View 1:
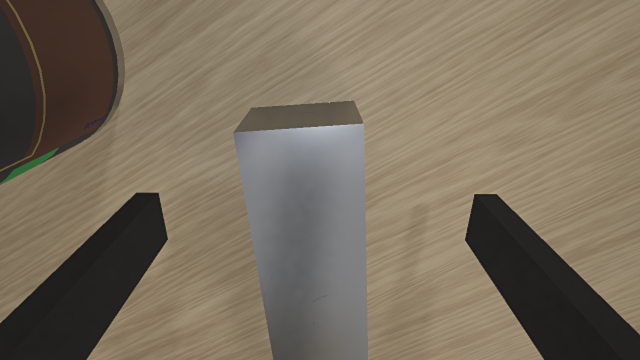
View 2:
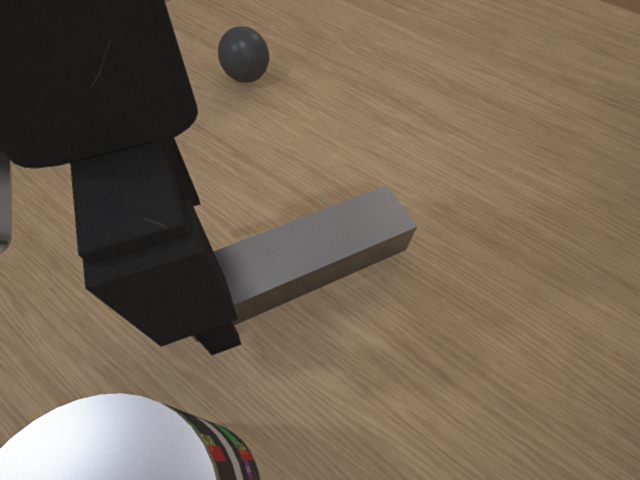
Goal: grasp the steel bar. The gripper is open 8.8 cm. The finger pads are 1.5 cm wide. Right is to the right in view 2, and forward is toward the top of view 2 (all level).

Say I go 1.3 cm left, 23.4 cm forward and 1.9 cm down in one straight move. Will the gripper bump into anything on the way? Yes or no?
Yes
